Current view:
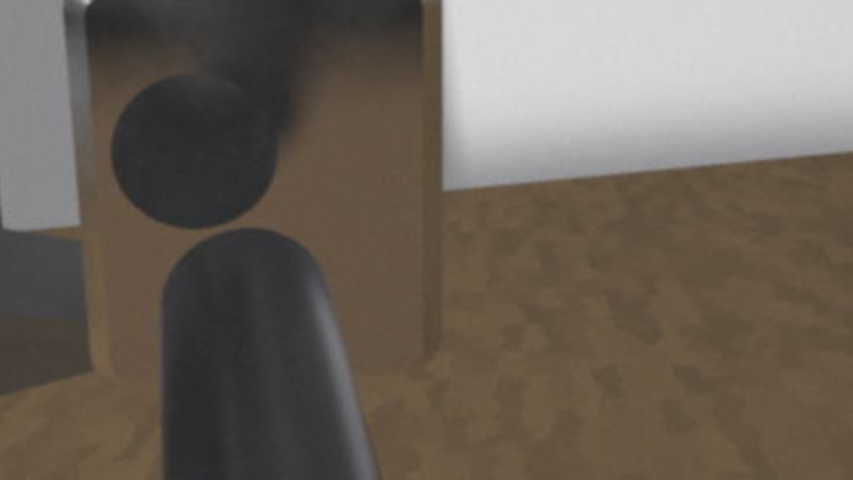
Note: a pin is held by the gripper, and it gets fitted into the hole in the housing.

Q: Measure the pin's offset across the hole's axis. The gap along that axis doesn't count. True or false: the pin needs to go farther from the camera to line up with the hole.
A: False
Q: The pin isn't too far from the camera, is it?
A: Yes, it is.
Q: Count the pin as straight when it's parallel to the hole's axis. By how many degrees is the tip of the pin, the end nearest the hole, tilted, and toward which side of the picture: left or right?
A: 5° to the left
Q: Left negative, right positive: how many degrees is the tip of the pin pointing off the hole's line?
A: -5°
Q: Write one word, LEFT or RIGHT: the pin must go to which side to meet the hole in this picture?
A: LEFT
